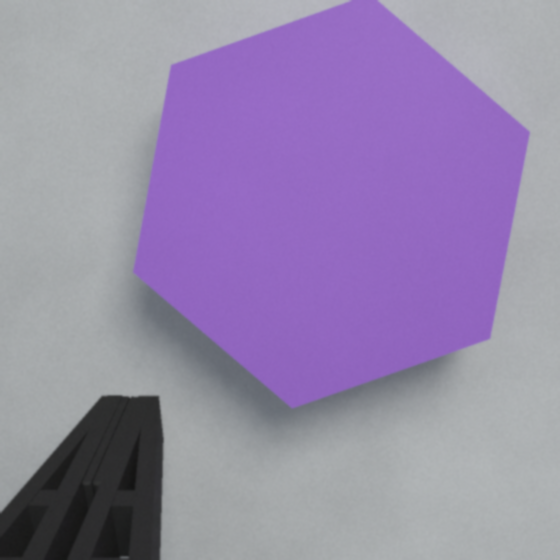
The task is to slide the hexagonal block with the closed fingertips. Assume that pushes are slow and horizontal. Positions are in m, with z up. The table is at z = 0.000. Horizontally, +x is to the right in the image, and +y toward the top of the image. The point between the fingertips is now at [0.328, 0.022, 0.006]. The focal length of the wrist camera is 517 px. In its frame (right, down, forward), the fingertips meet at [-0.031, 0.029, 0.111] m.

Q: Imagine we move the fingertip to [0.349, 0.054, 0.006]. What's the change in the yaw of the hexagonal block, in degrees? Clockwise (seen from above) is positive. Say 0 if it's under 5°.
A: 7

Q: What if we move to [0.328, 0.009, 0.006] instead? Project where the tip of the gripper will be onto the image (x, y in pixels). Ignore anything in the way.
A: [133, 474]
